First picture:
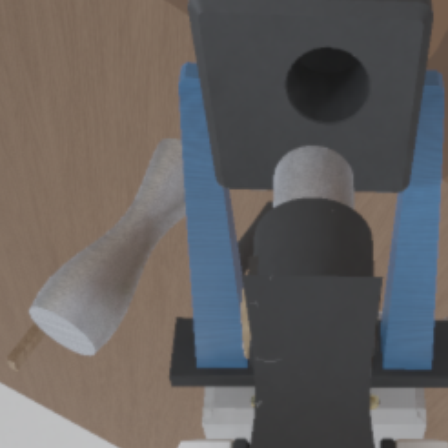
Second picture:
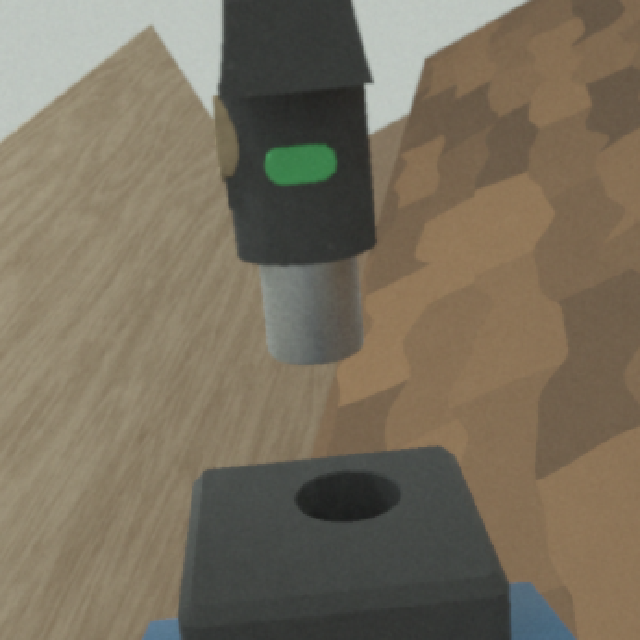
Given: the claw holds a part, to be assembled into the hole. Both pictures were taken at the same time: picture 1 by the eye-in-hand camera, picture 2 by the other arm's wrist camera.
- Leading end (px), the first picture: [314, 176]
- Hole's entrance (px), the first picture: [328, 87]
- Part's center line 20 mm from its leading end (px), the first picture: [313, 270]
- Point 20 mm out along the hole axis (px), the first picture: [329, 167]
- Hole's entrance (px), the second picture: [348, 494]
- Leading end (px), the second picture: [316, 348]
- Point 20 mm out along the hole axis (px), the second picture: [336, 364]
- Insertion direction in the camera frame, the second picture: [0.10, 0.95, 0.31]
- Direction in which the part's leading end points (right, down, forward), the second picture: [0.10, 0.95, 0.31]
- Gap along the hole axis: 23 mm
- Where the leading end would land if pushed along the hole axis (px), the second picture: [330, 495]
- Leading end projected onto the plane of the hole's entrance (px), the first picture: [314, 86]
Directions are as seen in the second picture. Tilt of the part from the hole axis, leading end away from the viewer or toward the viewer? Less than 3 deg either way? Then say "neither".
neither
